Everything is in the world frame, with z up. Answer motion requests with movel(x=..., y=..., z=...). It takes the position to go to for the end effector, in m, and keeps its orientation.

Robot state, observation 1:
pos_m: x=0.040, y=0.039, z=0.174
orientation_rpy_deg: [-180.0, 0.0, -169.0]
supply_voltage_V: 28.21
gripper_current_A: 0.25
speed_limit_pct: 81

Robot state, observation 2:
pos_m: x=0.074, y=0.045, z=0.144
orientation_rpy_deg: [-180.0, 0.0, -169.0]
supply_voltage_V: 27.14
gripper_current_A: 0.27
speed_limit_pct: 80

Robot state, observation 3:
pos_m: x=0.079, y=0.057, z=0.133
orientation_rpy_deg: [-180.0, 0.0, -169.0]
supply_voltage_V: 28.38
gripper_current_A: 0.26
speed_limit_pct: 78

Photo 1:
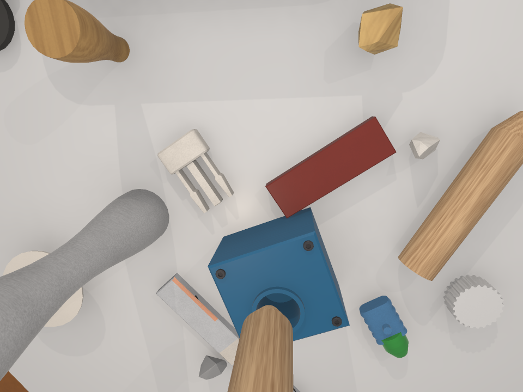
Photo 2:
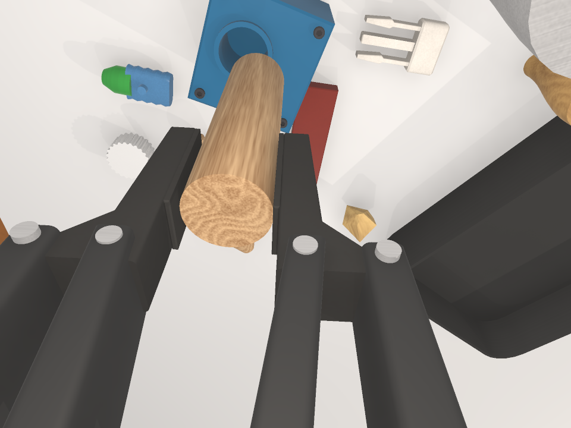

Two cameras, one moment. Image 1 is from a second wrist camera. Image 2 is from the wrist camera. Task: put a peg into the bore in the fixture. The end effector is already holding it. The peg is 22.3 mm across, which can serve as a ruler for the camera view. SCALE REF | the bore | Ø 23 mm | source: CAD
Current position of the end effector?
x=0.079, y=0.057, z=0.133
